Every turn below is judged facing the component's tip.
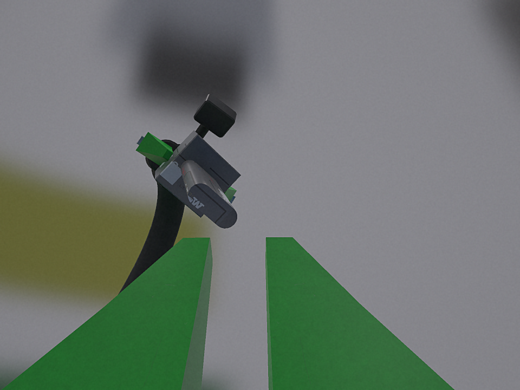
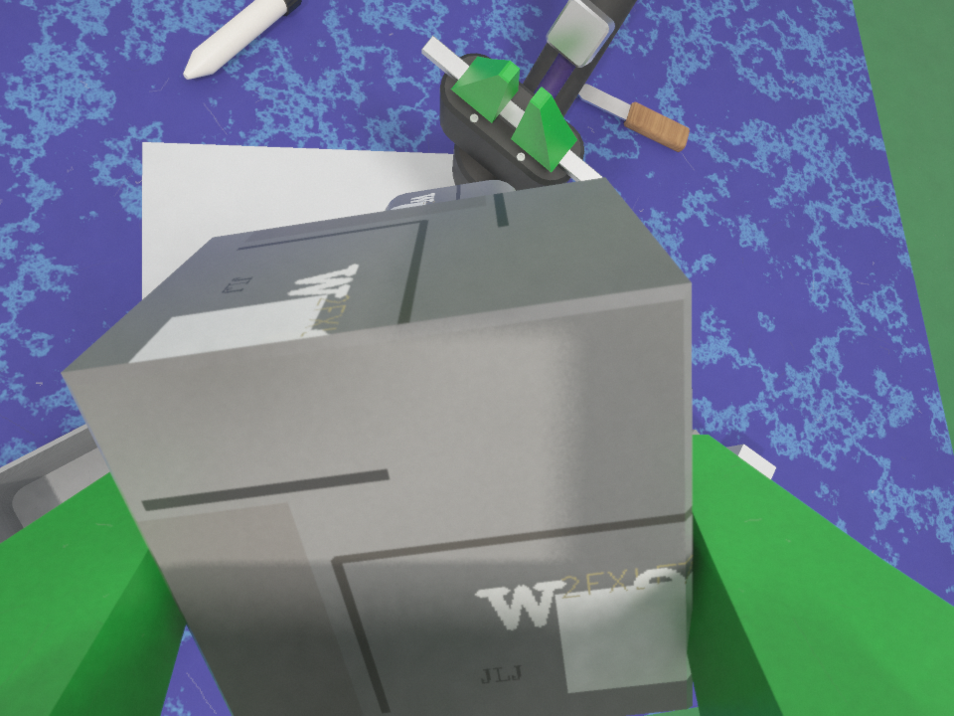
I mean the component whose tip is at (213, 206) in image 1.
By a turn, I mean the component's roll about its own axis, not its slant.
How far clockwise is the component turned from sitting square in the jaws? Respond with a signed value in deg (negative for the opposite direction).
+8.6
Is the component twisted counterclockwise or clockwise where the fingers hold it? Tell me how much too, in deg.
clockwise, 8.6°
